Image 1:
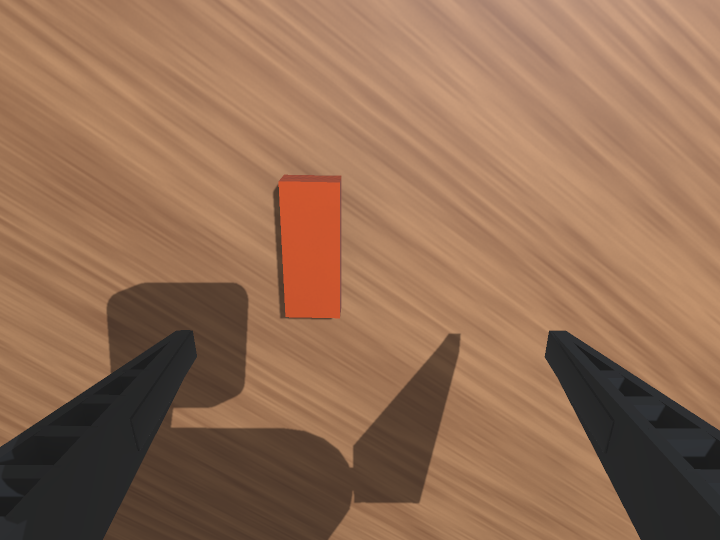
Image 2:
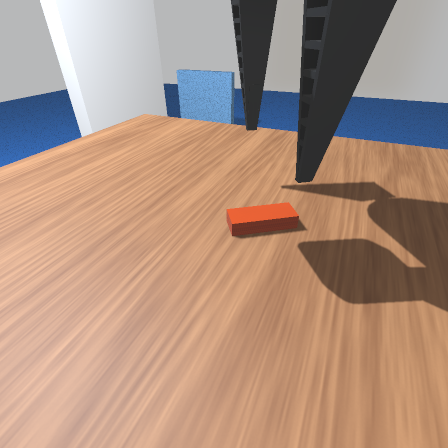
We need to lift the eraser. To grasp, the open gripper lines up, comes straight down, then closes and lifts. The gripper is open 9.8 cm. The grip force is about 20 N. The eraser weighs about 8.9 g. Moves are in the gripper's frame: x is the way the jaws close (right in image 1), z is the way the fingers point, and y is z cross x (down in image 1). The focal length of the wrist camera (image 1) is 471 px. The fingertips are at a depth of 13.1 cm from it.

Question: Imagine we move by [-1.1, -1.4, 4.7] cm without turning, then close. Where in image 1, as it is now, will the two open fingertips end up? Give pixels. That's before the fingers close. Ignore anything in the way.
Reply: [204, 241] and [475, 240]

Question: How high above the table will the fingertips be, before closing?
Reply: 0.4 cm

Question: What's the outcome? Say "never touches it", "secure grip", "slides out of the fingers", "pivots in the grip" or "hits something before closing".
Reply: secure grip

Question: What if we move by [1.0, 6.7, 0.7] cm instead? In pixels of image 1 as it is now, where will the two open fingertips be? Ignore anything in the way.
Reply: [258, 497] and [541, 499]

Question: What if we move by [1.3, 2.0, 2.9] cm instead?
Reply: [266, 348] and [546, 349]

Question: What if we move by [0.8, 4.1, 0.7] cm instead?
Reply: [245, 440] and [547, 441]
